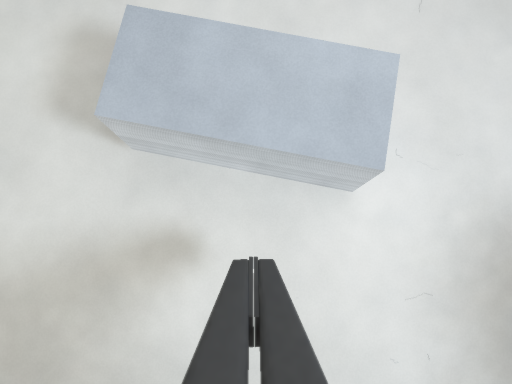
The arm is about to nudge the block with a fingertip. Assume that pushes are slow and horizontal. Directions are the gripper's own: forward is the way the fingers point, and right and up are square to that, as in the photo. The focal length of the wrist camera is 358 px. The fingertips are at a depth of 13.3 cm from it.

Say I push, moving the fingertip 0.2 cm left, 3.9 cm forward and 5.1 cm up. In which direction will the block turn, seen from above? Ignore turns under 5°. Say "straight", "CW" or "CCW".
straight

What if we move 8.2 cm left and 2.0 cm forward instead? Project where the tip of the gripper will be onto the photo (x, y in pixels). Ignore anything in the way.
(56, 242)

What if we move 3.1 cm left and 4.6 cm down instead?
(181, 356)
